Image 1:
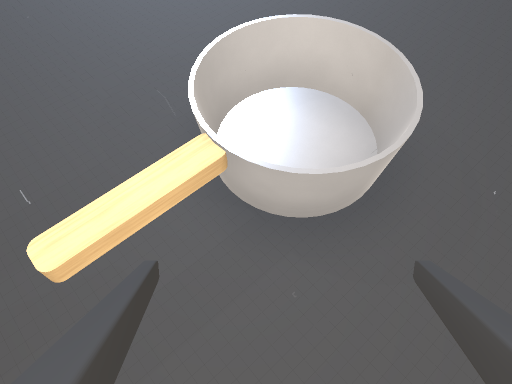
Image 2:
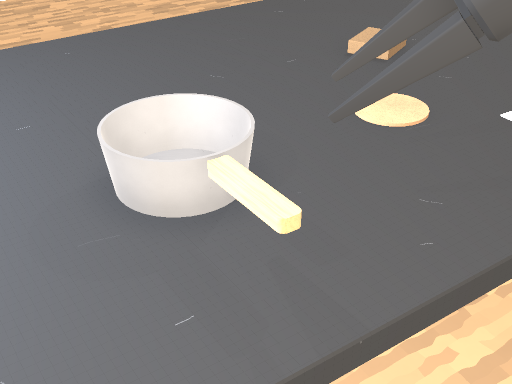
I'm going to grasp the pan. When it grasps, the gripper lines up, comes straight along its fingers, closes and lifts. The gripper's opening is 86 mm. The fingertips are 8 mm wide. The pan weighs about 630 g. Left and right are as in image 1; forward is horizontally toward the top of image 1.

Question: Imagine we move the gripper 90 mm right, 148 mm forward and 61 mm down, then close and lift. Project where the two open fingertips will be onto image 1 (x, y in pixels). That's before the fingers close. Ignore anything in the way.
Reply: (338, 99) and (463, 99)

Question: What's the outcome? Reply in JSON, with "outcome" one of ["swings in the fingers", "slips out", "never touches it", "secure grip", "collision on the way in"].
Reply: {"outcome": "swings in the fingers"}

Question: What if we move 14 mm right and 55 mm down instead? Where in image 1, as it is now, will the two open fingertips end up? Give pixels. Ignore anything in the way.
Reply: (215, 314) and (402, 314)

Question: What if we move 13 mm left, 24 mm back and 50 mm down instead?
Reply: (145, 369) and (353, 369)
